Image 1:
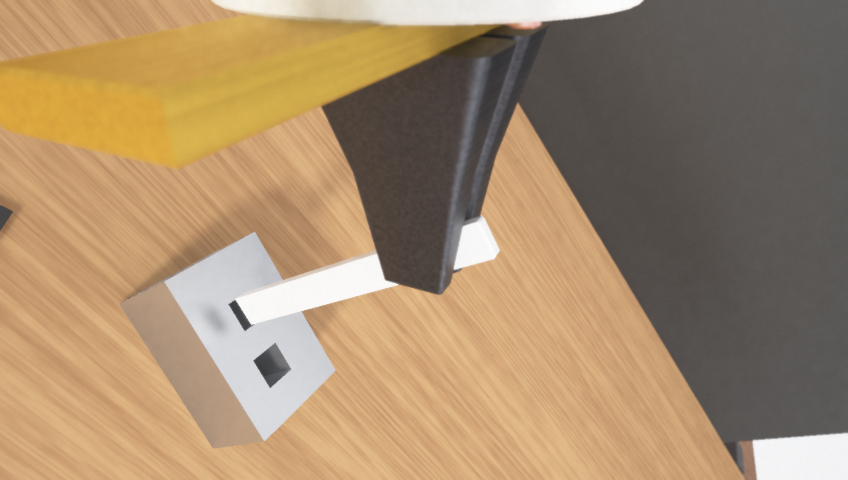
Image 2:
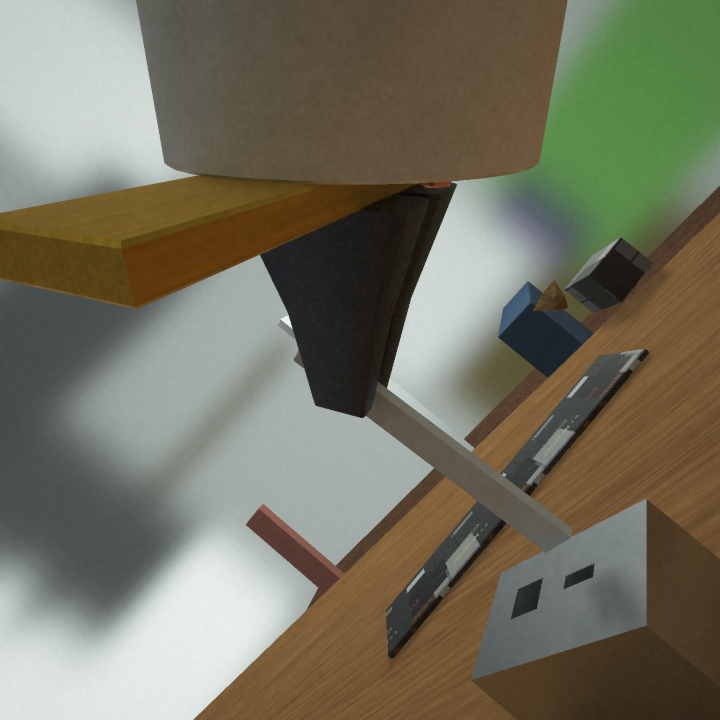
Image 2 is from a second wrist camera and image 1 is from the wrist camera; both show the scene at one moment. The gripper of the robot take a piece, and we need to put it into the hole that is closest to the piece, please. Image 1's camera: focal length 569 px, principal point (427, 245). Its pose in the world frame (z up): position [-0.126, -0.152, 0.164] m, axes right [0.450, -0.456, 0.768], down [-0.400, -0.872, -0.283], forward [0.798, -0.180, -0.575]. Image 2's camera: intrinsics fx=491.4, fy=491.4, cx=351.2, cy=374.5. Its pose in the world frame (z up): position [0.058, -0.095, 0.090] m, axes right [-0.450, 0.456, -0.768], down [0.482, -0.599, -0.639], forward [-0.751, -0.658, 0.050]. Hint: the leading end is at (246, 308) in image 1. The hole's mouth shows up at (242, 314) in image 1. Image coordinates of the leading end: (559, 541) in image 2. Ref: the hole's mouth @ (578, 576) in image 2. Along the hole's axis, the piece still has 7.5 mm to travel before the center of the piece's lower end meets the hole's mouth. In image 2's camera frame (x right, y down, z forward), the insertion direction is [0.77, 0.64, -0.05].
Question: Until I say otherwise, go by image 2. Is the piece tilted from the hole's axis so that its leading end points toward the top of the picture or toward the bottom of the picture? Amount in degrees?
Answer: 3° up

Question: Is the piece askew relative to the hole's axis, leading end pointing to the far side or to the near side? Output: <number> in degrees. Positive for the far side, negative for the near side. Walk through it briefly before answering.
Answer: If it were straight, the piece would be seen about 64° from end-on
It's seen about 66° from end-on
Its rear end leans 66 - 64 = 2° to the far side, so its leading end points to the near side
=> -2

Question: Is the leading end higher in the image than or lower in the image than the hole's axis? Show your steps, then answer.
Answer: Leading end at (559, 541), hole at (578, 576)
Gap along the axis ≈ 7.5 mm
Pushed straight in, it lands at (585, 562)
Its miss has a component of 14.8 px toward the top of the picture
Scale that way ≈ 4.29 px/mm
Offset = 14.8 / 4.29 = 3.4 mm
=> higher

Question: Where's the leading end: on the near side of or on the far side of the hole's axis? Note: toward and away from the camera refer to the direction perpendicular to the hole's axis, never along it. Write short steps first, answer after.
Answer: Image 2: leading end at (559, 541), hole at (578, 576)
Image 1: leading end at (246, 308), hole at (242, 314)
Let g be the gap along the axis, d the offset away from image 2's camera, and s the offset downward in image 2
s ≈ -3.5 mm
In image 2 it looks 7.2 mm out along the axis: 0.88 g + 0.48 d + 0.01 s = 7.2
In image 1 it looks -0.9 mm across the axis (down is positive): 0.81 d + 0.58 s = -0.9
Solving: g = 7.5 mm, d = 1.4 mm
=> far side
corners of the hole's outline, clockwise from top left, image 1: (228, 304), (238, 297), (254, 324), (245, 331)
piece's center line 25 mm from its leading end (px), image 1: (309, 290)
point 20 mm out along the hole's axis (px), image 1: (286, 298)
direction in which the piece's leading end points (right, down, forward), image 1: [-0.80, 0.25, 0.55]
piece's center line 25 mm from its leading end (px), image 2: (473, 476)
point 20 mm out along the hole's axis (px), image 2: (510, 519)
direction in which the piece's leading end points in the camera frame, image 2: [0.80, 0.60, -0.07]
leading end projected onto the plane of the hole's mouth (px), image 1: (230, 314)
